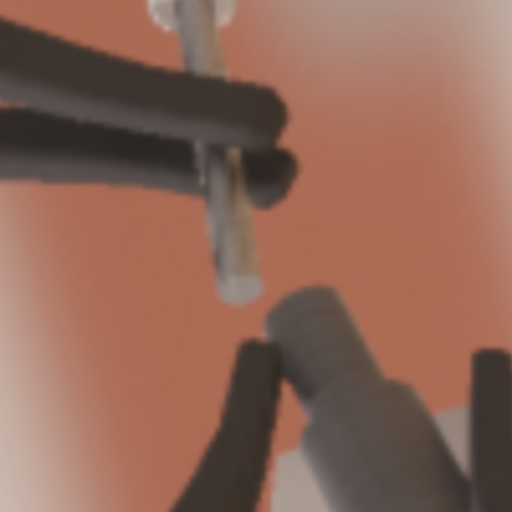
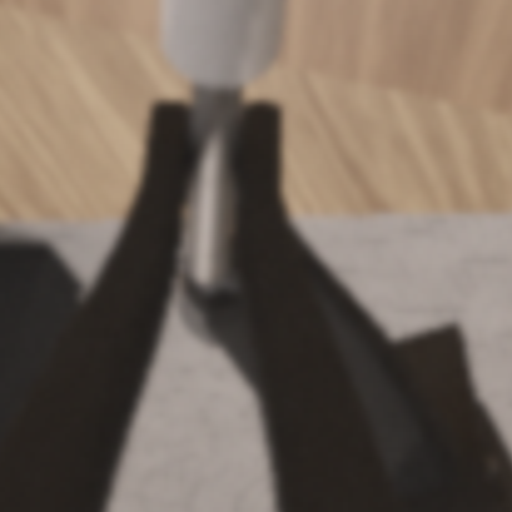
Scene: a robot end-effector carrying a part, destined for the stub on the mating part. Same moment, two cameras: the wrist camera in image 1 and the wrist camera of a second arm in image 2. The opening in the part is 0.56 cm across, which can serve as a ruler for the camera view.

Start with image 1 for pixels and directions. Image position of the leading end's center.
(302, 313)
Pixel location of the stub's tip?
(240, 289)
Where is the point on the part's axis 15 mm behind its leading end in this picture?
(355, 414)
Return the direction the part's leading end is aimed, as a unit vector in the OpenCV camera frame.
[-0.43, -0.75, 0.50]
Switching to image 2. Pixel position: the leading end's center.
(242, 248)
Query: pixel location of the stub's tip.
(207, 263)
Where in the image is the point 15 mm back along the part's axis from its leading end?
(234, 271)
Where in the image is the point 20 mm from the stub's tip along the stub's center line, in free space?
(203, 329)
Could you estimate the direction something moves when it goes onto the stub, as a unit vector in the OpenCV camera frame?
[0.08, -0.49, -0.87]
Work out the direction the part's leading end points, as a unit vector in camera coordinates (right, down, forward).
[0.11, -0.26, -0.96]
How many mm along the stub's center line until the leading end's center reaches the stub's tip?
8.7 mm
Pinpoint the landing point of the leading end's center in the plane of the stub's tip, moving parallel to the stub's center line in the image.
(245, 216)
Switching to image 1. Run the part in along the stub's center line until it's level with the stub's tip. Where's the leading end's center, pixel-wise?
(291, 255)
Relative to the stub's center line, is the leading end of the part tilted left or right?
Left
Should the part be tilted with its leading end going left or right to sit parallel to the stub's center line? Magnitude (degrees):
14° right
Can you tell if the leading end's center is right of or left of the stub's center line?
Right
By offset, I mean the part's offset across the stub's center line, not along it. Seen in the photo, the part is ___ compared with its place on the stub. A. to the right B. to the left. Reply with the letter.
A
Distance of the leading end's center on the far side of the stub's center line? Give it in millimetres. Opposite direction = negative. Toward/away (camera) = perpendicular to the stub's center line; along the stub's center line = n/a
-4.7
